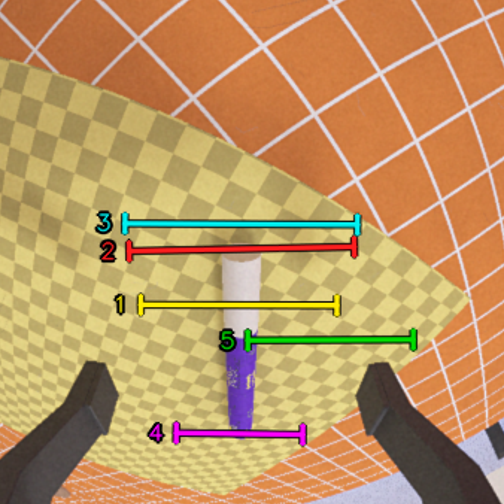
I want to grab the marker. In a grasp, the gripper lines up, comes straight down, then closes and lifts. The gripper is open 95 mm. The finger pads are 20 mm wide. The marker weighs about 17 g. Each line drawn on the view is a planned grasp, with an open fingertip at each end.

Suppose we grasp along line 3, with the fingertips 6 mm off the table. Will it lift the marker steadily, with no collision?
No
